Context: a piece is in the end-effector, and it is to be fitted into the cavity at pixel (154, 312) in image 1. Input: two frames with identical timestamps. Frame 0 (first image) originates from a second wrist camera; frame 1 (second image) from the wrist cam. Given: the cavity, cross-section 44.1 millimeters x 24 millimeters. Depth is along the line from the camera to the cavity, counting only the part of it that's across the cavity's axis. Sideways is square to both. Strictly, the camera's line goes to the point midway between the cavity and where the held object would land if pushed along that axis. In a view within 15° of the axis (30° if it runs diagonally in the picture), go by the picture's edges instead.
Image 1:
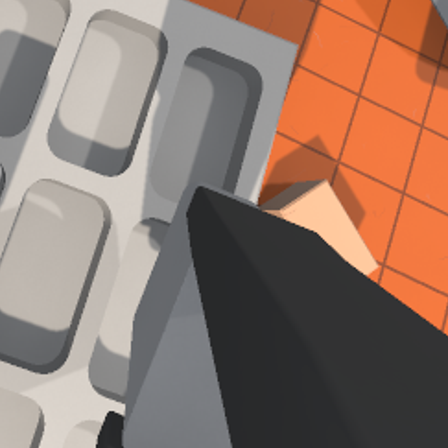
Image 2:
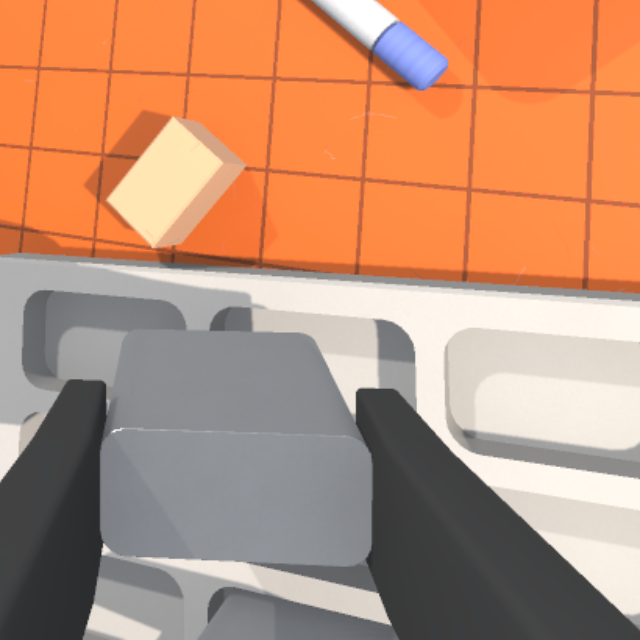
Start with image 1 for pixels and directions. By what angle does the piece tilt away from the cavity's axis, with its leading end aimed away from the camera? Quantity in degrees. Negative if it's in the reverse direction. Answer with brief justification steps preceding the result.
Leading end at (196, 268)
30 mm back along its center line: (204, 328)
If it were straight, that would be at (245, 279)
The difference has a component of 22.6 px closer to the camera
At about 5.11 px/mm, that's 22.6 / 5.11 = 4.4 mm
Its tail end leans asin(4.4 / 30) = 8° that way, so its leading end points farther from the camera
Final answer: 8
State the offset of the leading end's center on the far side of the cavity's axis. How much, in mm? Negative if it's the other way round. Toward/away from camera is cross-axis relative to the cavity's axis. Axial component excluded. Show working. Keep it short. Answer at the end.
Image 1: leading end at (196, 268), cavity at (154, 312)
Image 2: leading end at (219, 377), cavity at (306, 370)
Let g be the gap along the axis, d the offset away from image 1's camera, and s the offset downward in image 1
s ≈ -12.7 mm
In image 1 it looks 5.1 mm out along the axis: 0.27 g + 0.95 d + 0.11 s = 5.1
In image 2 it looks 14.4 mm out along the axis: 0.3 g - 0.65 d - 0.7 s = 14.4
Solving: g = 20.5 mm, d = 1.0 mm
Final answer: 1.0
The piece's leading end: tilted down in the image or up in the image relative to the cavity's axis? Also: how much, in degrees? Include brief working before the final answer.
Leading end at (196, 268)
30 mm back along its center line: (204, 328)
If it were straight, that would be at (245, 279)
The difference has a component of 60.1 px down in the image
At about 5.55 px/mm, that's 60.1 / 5.55 = 10.8 mm
Its tail end leans asin(10.8 / 30) = 21° that way, so its leading end points up in the image
Final answer: Up, 21 deg
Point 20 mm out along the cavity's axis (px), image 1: (176, 323)
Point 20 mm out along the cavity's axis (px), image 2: (283, 390)
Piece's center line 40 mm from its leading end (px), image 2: (232, 479)
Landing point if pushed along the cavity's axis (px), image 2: (249, 359)
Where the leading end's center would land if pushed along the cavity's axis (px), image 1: (172, 263)
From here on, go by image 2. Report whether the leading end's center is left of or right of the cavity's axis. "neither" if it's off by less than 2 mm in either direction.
Left
